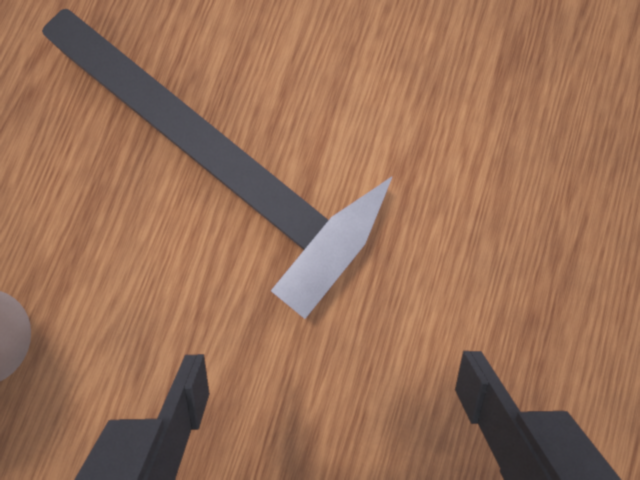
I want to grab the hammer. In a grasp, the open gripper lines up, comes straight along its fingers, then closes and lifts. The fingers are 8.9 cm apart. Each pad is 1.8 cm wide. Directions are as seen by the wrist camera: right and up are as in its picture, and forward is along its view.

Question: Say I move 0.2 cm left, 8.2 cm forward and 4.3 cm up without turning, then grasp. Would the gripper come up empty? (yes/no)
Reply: yes

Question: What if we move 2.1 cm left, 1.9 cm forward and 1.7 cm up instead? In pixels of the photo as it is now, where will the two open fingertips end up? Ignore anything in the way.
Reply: (170, 314) and (390, 312)

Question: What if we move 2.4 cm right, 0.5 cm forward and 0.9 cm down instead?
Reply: (277, 394) and (517, 390)

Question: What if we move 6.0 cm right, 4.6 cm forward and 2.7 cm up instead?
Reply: (363, 281) and (545, 280)

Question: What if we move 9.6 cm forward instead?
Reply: (255, 316) and (399, 315)
